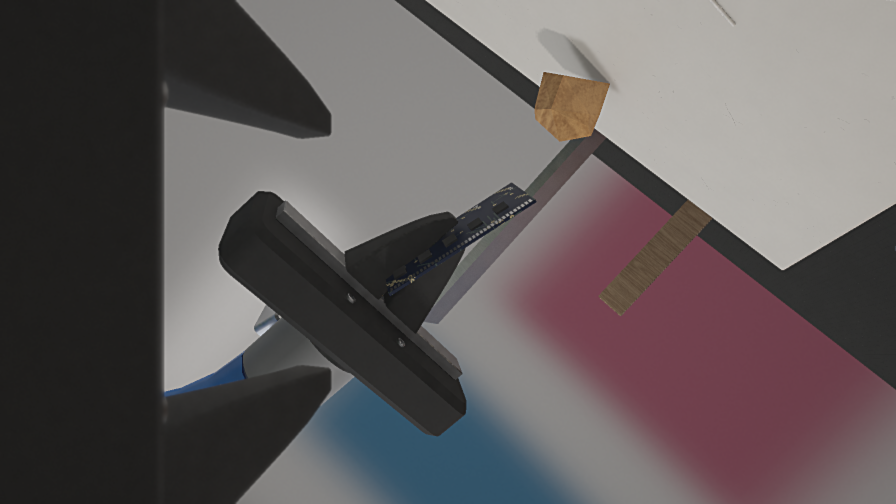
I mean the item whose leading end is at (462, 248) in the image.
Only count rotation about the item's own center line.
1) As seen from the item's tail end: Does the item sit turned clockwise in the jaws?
no
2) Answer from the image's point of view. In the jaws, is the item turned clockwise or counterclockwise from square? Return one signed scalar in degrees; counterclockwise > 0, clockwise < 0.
-10
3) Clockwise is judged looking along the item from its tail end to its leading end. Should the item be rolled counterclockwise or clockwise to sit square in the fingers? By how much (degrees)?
10° clockwise
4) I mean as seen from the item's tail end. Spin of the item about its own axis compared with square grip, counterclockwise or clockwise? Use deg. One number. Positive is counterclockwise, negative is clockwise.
10
